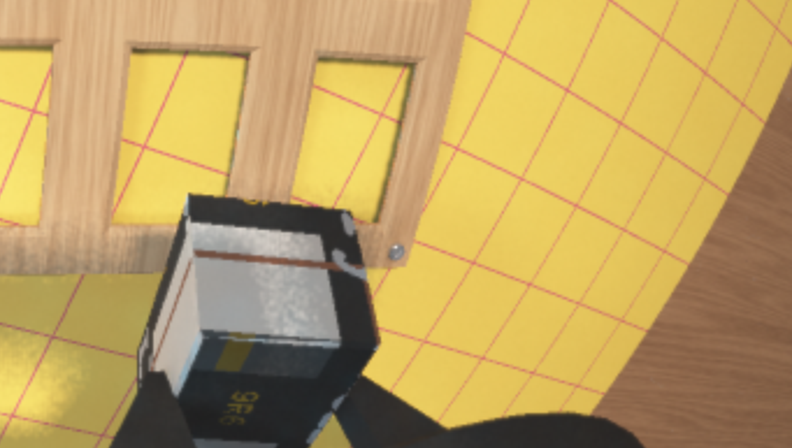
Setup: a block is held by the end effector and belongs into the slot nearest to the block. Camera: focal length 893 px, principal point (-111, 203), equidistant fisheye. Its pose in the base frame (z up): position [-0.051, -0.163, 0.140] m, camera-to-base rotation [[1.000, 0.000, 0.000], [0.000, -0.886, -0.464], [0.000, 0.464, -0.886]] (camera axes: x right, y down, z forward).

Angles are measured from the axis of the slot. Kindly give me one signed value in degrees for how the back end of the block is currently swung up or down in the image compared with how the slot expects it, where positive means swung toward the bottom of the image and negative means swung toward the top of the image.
+19°
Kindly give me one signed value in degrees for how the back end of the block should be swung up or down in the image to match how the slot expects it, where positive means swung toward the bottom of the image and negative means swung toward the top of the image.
-19°
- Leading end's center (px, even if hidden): (236, 284)
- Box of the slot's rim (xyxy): [111, 49, 253, 228]
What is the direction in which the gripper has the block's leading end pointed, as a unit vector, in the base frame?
[0.16, 0.33, -0.93]
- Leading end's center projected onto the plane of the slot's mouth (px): (155, 151)
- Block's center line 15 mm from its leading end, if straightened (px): (265, 335)
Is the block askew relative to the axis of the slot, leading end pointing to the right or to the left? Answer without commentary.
Right
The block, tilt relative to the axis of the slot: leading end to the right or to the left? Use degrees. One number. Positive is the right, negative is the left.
9
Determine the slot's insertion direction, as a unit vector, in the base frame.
[0.00, 0.00, -1.00]
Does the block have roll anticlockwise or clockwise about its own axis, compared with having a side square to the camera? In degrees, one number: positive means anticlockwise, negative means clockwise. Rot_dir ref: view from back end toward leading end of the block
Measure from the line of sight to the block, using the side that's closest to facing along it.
-20
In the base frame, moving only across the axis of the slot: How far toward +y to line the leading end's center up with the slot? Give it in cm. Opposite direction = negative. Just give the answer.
0.19
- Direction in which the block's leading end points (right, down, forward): [0.16, -0.72, 0.67]
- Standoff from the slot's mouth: 5.50 cm
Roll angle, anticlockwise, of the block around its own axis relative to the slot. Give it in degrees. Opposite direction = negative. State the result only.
0
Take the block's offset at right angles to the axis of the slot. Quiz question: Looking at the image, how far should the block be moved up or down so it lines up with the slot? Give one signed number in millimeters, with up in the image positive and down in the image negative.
+1.9 mm
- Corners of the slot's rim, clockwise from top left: (132, 49), (253, 54), (223, 228), (111, 228)
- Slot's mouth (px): (181, 143)
